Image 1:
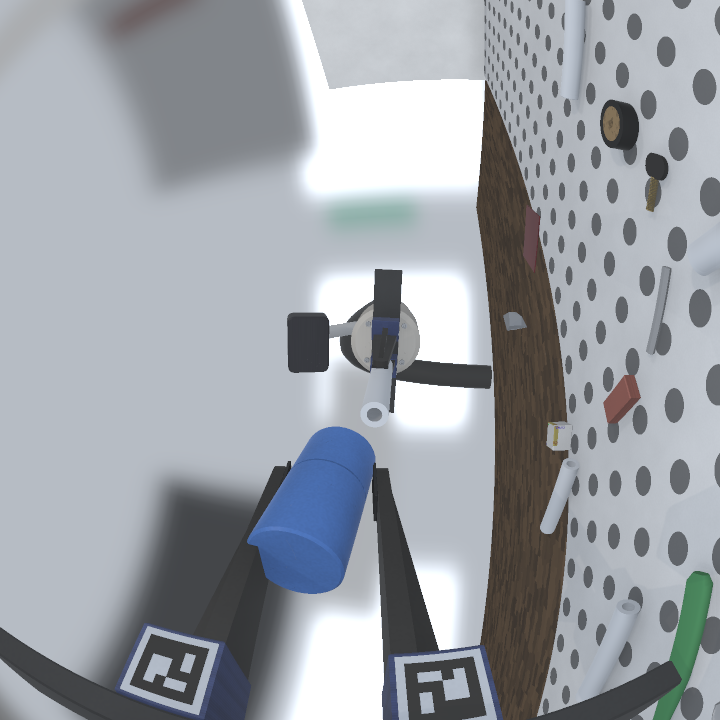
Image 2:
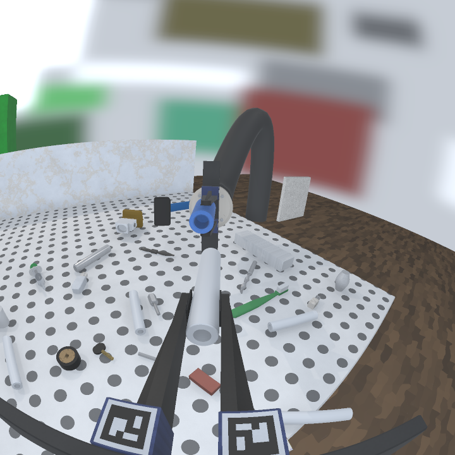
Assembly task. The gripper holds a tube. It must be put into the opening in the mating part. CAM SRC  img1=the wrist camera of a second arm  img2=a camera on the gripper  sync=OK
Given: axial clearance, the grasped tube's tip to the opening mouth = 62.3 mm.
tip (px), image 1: [374, 414]
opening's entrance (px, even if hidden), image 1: [340, 457]
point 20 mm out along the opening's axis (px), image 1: [352, 430]
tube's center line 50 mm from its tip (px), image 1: [380, 380]
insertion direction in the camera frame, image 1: [-0.18, 0.30, -0.94]
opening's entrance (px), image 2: [201, 222]
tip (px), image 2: [211, 256]
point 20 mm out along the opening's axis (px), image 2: [199, 230]
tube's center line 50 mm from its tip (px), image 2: [206, 295]
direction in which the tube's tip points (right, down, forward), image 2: [-0.02, -0.31, 0.95]
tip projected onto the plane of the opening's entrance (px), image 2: [214, 225]
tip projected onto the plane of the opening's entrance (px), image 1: [349, 487]
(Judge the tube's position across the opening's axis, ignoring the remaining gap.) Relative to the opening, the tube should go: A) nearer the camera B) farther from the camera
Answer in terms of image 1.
A
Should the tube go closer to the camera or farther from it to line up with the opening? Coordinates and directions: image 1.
Closer
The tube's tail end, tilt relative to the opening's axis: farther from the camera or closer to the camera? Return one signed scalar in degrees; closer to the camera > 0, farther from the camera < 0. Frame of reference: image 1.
-1.4
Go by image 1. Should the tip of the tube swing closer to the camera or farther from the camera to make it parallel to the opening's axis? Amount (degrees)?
farther, 1.4 deg
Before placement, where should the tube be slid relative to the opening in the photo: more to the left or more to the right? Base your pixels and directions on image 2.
It should be slid more to the left.
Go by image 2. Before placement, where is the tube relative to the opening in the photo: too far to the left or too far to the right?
It's too far to the right.
